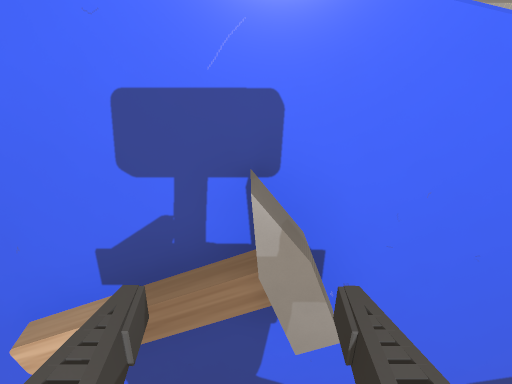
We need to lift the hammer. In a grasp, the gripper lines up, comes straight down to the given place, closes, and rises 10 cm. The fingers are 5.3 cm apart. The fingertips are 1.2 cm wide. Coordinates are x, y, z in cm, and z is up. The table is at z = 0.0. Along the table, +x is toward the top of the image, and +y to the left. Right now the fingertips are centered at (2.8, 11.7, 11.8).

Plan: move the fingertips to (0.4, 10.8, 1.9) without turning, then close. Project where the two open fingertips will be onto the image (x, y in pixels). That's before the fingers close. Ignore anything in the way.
(211, 205) and (309, 206)

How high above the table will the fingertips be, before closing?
1.9 cm

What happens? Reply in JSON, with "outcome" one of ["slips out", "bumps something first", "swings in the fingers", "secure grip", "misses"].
{"outcome": "swings in the fingers"}

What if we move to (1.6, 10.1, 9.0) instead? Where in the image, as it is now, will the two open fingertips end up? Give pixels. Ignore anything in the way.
(213, 272) and (359, 273)

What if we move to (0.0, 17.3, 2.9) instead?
(87, 222) and (189, 223)

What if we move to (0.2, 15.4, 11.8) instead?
(36, 365) and (208, 365)

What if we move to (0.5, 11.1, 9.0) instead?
(187, 294) and (328, 295)

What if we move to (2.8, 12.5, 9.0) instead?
(141, 244) and (294, 245)

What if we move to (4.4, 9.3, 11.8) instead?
(229, 253) and (429, 254)
